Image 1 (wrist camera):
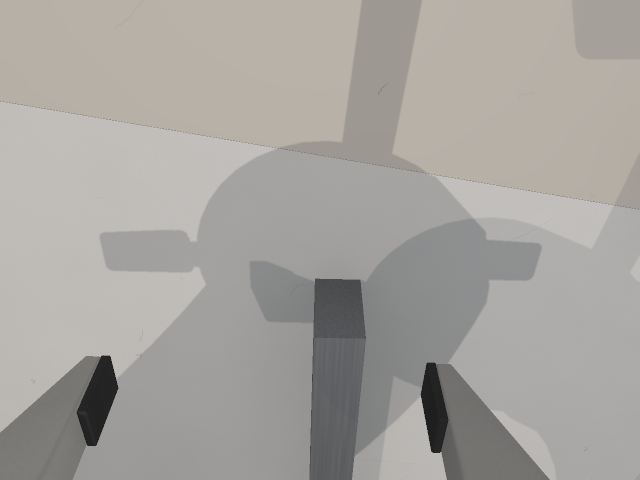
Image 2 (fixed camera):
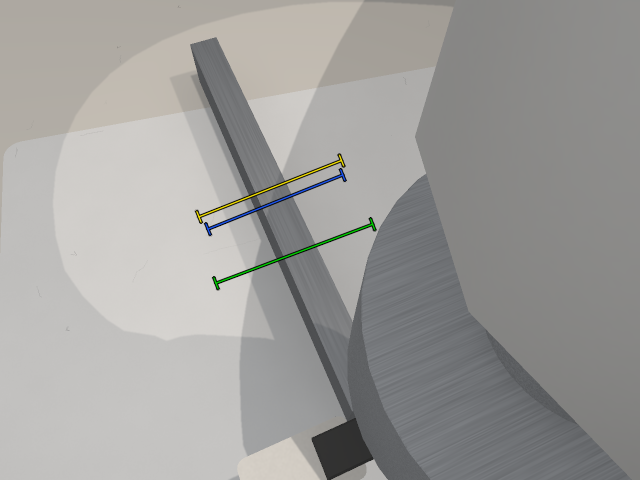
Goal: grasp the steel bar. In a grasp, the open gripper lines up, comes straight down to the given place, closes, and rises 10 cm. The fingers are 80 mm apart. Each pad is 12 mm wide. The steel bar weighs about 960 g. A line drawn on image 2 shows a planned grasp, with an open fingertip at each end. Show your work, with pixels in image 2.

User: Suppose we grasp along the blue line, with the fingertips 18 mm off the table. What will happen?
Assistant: Open fingertips: (208, 229) and (342, 174)
Way in: clear.
The fingers overlap it by 14 mm from their tips.
Width at the pads: 16 mm
Once gripped, the pads press on it head-on.
Weight: about 960 g
Center of mass: (273, 204), 1 mm horizontally from the middle of where it's gripped
The pads can hold that.
Answer: It's held firmly, and lifts cleanly.
